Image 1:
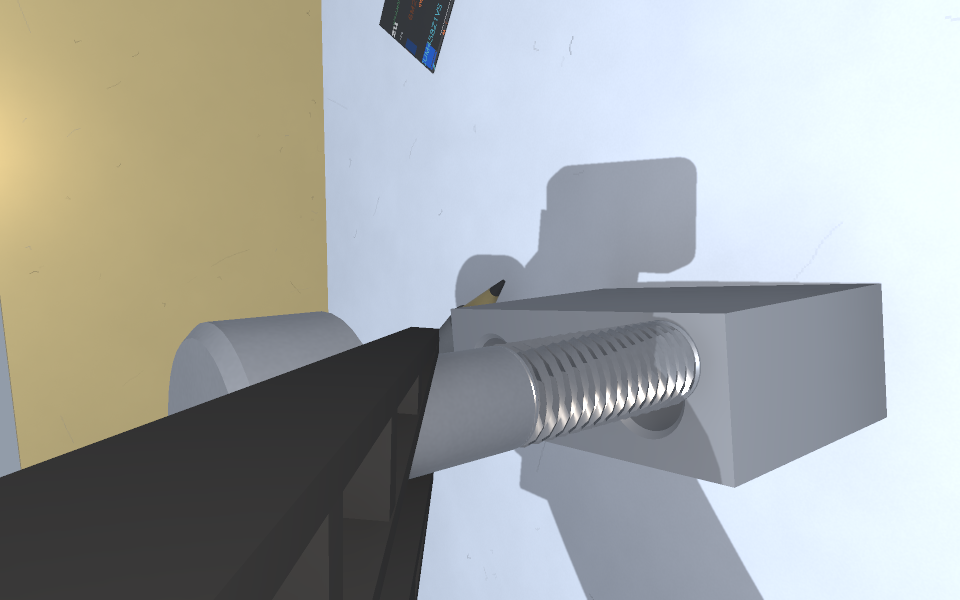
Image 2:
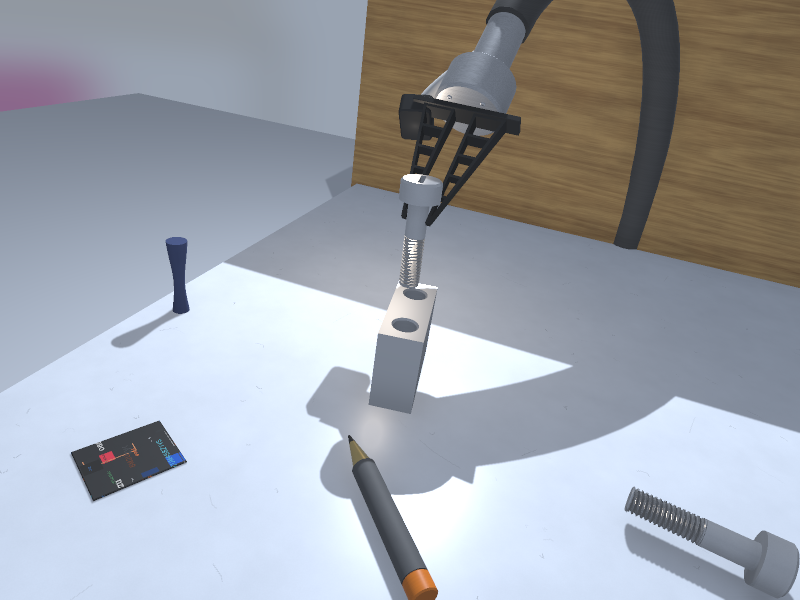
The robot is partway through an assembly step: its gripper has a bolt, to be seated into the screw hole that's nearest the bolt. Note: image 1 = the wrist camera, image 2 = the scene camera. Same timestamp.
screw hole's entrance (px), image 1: (644, 391)
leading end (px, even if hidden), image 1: (666, 361)
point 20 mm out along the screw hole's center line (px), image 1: (587, 406)
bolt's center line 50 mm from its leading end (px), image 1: (501, 397)
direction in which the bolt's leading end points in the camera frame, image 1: [0.78, -0.08, 0.62]
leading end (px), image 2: (408, 284)
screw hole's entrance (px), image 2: (415, 293)
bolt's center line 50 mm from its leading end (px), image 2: (414, 235)
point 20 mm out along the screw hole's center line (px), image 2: (418, 275)
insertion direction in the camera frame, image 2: [-0.12, 0.87, 0.48]
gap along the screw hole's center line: 3.8 mm
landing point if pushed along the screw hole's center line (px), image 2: (408, 287)
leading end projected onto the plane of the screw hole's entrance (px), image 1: (676, 359)

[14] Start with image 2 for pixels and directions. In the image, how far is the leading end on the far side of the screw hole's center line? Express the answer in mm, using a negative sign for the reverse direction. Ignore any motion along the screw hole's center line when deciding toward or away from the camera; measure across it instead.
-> +10.9

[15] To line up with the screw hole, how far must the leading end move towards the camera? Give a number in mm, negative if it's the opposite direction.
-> +10.9

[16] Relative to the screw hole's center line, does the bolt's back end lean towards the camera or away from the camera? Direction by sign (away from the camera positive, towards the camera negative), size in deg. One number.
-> +2

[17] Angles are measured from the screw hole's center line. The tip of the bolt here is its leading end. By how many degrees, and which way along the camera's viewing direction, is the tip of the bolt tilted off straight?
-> 2° toward the camera

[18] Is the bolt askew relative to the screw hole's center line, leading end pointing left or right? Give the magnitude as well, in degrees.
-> right, 1 deg

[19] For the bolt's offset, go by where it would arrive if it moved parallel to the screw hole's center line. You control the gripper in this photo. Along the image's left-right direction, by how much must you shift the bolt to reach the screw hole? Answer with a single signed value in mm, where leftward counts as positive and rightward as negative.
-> -7.8 mm

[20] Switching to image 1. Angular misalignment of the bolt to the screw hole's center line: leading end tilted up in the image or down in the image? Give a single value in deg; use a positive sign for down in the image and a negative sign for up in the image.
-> +1
